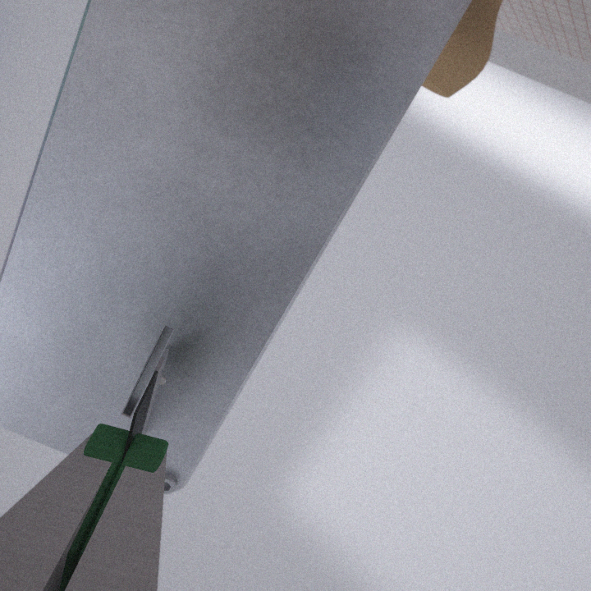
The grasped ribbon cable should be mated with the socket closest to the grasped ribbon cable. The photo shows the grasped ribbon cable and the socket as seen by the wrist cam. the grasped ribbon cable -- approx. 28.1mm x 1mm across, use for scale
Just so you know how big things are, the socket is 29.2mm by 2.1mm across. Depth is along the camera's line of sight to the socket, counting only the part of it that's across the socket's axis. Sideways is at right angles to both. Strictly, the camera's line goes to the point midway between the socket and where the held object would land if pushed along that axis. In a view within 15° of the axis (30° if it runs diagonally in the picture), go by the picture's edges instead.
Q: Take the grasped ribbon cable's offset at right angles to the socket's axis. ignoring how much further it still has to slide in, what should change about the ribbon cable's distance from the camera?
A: make it closer

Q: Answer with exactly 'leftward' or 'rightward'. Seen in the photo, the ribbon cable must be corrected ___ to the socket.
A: leftward

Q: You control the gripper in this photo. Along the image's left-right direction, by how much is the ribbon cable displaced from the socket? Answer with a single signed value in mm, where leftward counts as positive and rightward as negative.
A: -4.3 mm

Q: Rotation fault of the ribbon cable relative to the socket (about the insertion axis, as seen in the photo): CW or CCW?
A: CCW

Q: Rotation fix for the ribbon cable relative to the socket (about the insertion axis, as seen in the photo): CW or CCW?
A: CW

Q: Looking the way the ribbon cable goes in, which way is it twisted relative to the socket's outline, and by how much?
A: Counterclockwise, 9°
